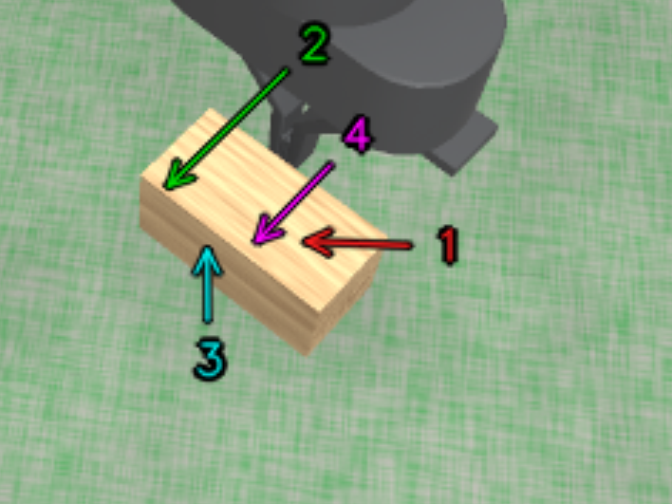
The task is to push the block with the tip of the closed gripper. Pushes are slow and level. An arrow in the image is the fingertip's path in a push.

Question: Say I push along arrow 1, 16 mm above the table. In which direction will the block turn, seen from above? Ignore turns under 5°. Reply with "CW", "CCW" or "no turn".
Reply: CW
